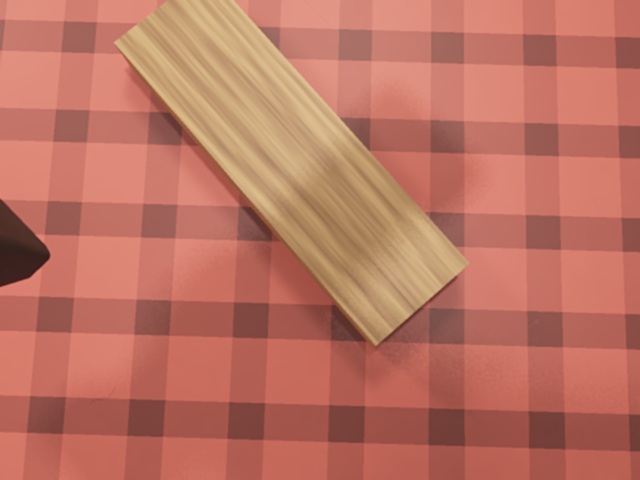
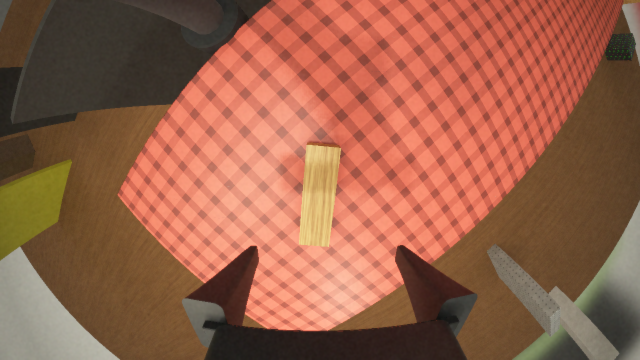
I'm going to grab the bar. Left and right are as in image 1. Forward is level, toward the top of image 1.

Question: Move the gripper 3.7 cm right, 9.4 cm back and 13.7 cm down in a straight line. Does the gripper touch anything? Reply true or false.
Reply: false
